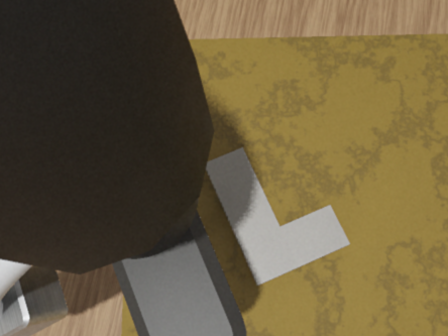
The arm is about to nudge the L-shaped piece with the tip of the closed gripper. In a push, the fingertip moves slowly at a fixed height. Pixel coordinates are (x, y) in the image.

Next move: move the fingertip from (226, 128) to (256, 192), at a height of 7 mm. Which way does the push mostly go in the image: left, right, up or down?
down

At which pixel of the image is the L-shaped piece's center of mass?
(268, 221)

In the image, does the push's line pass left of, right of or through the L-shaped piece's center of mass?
Through it

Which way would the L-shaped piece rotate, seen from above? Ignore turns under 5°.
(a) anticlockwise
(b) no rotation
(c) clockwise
b
